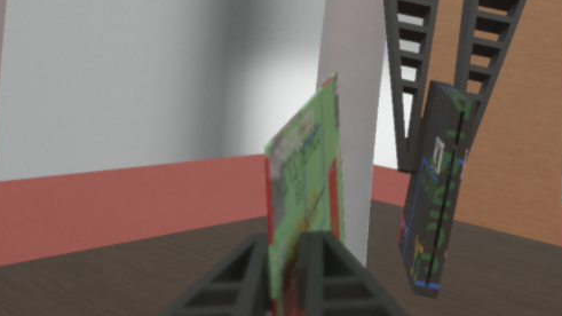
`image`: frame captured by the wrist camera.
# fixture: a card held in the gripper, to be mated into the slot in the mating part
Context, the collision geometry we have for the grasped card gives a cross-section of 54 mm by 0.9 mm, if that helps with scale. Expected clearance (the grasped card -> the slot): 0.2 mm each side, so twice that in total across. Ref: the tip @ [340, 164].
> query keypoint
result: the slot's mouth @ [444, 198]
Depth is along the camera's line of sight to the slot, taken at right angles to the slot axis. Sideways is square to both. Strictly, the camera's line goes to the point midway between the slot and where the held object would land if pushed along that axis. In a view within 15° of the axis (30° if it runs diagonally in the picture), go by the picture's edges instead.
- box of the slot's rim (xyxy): [425, 113, 464, 283]
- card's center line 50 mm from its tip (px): [310, 226]
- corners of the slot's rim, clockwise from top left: [460, 113], [464, 114], [429, 283], [425, 282]
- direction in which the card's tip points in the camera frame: [0.15, -0.03, 0.99]
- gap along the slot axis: 9.3 mm
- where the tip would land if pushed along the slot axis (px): [339, 157]
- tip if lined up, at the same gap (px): [450, 207]
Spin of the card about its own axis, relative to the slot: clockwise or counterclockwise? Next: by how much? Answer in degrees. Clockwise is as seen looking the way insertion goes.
counterclockwise, 14.3°
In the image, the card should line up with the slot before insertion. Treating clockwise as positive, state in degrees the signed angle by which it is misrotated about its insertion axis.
-14.3°
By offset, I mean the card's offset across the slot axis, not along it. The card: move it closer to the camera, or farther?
Farther
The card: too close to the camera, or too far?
Too close
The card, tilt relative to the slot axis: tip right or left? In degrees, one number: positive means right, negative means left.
9.4
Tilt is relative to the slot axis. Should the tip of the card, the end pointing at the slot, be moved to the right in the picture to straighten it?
No
